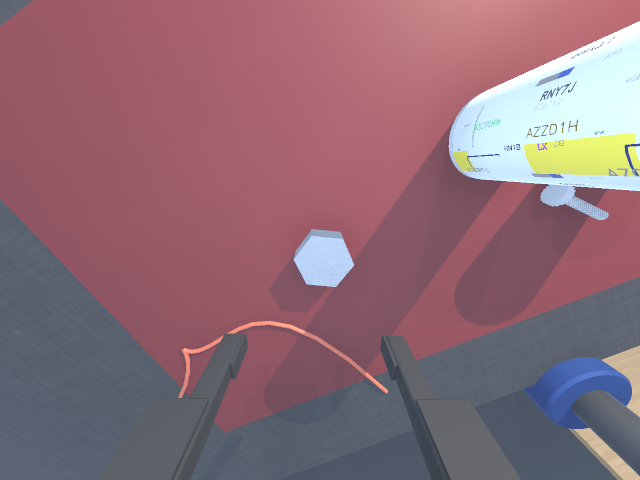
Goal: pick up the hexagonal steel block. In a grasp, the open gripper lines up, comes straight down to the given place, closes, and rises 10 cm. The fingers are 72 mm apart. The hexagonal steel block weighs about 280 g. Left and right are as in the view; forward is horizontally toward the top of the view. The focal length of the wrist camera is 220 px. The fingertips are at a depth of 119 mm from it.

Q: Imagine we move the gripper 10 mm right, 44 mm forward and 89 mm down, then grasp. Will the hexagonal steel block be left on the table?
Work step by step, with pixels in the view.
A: Open fingertips: (284, 221) and (368, 223)
Their height above the table: 7 mm
Way in: clear.
Between the pads: nothing. They close 3 mm to the side of it.
Answer: Yes
